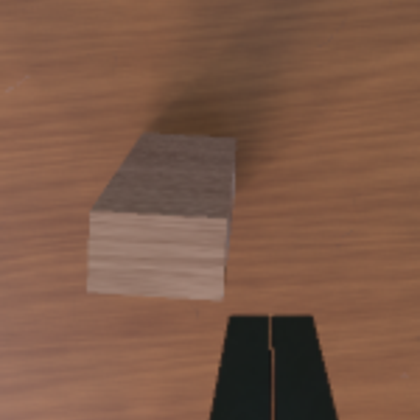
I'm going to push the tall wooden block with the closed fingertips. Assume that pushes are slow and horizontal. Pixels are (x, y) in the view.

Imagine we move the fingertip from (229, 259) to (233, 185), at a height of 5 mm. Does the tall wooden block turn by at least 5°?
Yes.
